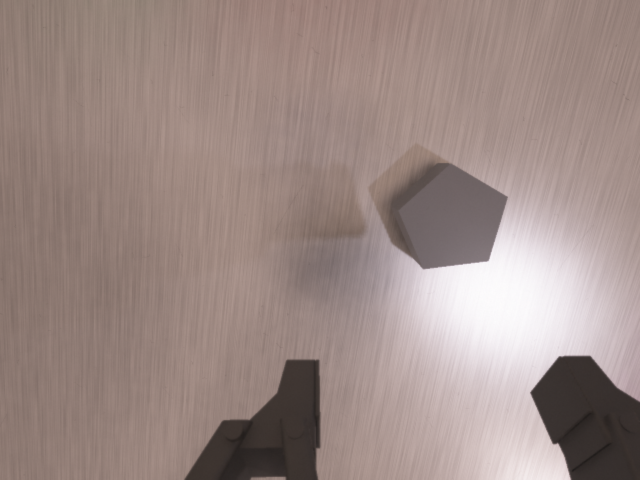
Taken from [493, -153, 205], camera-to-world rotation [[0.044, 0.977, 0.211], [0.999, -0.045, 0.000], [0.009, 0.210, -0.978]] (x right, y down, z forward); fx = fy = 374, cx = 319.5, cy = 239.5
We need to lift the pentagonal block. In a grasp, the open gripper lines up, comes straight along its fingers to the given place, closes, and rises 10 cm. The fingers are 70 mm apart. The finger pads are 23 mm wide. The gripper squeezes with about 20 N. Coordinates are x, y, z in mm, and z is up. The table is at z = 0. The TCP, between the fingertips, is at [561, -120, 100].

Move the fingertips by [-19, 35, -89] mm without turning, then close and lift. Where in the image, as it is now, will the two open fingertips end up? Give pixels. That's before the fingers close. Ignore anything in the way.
[381, 248] and [512, 247]

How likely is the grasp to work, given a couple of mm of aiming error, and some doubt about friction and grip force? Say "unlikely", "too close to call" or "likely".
likely

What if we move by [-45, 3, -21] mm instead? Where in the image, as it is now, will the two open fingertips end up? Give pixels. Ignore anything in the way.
[323, 224] and [526, 222]

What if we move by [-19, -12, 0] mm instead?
[278, 324] and [510, 321]

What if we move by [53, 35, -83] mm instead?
[385, 375] and [510, 373]

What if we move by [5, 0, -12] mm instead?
[320, 370] and [521, 367]

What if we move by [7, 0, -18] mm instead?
[320, 368] and [511, 365]

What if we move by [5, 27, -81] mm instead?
[369, 297] and [501, 295]

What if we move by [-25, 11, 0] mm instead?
[353, 301] and [586, 298]
